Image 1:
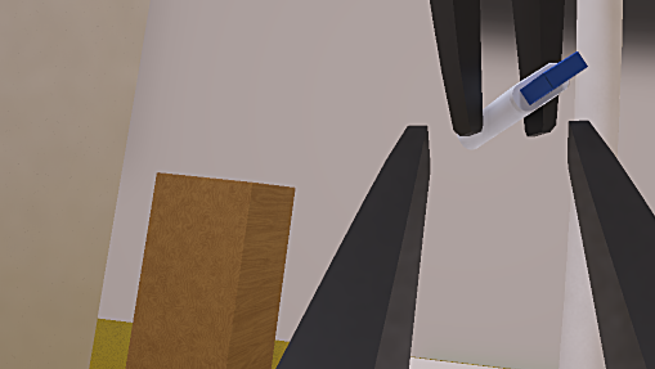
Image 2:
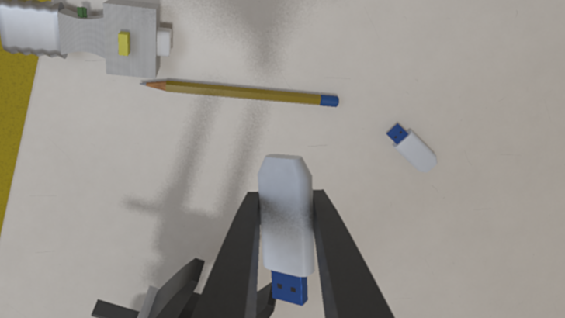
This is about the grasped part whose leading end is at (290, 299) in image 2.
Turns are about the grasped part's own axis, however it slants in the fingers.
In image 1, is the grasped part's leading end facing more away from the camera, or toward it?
toward
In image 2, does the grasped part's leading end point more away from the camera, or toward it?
away
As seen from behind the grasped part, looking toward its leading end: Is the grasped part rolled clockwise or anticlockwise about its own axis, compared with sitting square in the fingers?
clockwise
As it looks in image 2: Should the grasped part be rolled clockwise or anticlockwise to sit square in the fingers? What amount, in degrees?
30° anticlockwise
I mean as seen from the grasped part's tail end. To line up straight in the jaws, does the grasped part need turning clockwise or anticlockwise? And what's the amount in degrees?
30° anticlockwise
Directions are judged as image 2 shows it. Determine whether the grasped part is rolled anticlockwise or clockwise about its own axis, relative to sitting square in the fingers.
clockwise
